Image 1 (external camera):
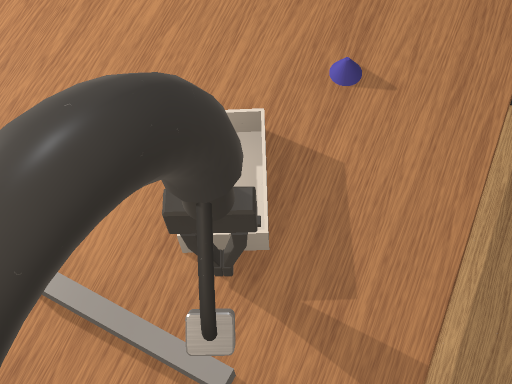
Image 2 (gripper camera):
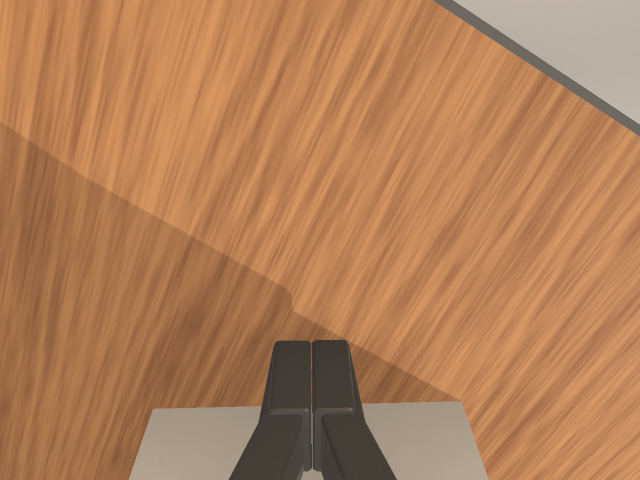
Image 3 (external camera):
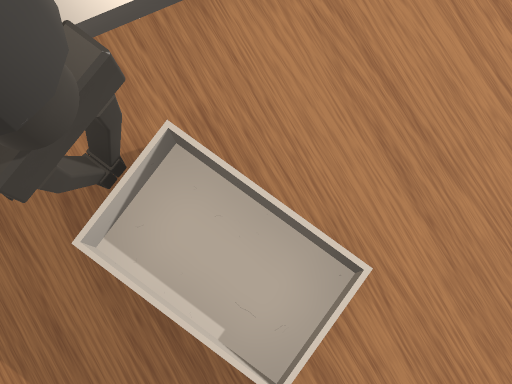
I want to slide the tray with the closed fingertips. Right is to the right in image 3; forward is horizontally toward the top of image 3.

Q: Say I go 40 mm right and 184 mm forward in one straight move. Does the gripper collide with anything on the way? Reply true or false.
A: true
